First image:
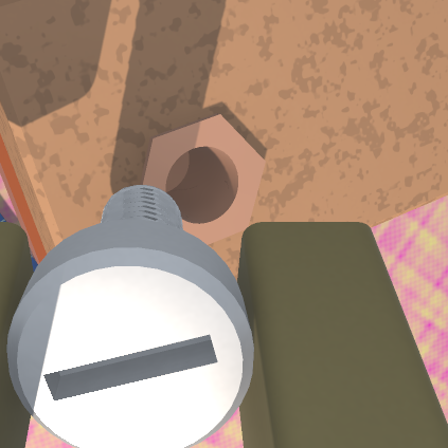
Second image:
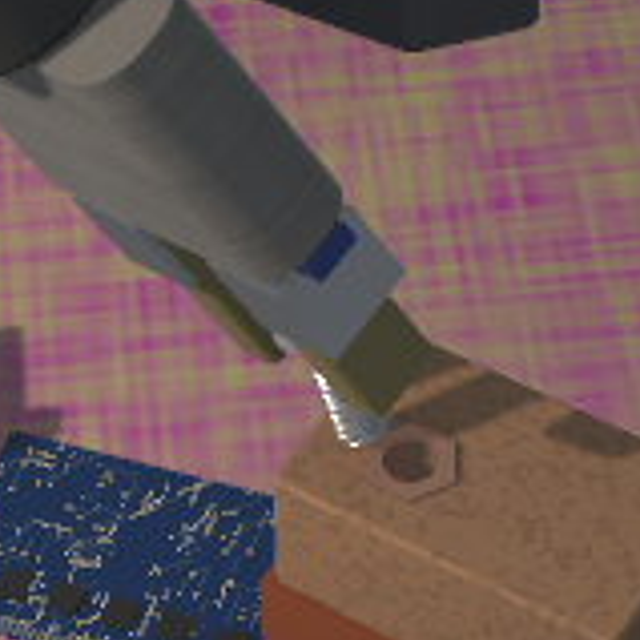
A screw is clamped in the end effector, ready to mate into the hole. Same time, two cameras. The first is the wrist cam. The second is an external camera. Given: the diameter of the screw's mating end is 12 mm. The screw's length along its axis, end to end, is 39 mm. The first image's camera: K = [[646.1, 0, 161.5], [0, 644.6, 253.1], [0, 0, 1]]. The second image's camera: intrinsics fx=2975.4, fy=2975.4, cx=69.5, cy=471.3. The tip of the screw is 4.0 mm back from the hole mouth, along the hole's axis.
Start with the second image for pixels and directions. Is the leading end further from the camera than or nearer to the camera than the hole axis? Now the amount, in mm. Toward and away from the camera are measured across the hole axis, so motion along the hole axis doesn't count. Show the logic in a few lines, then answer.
The second image: leading end at [363, 428], hole at [410, 460]
The first image: leading end at [142, 222], hole at [202, 185]
Let g be the gap along the axis, d the offset away from the second image's camera, and s the offset to the right in the second image
s ≈ -10.2 mm
In the second image it looks 6.9 mm out along the axis: 0.64 g + 0.77 d + 0.01 s = 6.9
In the first image it looks -5.2 mm out along the axis: 0.44 g - 0.88 d + 0.19 s = -5.2
Solving: g = 4.0 mm, d = 5.7 mm
Answer: 5.7 mm further
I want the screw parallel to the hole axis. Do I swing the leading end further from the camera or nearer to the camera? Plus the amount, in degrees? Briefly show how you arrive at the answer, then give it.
Leading end at [363, 428]
10 mm back along its center line: [350, 394]
If it were straight, that would be at [363, 399]
The difference has a component of 6.7 px further from the camera
At about 3.48 px/mm, that's 6.7 / 3.48 = 1.9 mm
Its rear end leans asin(1.9 / 10) = 11° that way, so its leading end points nearer to the camera
Answer: 11° further
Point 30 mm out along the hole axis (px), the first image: [304, 240]
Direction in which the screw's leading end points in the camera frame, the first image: [0.00, -0.39, 0.92]
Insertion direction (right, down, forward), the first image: [-0.33, -0.30, 0.90]
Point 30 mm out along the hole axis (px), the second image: [411, 370]
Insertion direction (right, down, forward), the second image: [0.08, 0.63, 0.77]
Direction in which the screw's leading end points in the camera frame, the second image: [0.33, 0.75, 0.58]
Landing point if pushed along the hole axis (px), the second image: [363, 440]
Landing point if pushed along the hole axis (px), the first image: [134, 215]
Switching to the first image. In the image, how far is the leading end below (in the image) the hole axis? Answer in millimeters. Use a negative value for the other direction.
3.7
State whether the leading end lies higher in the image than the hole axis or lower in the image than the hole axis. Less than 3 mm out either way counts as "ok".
Lower
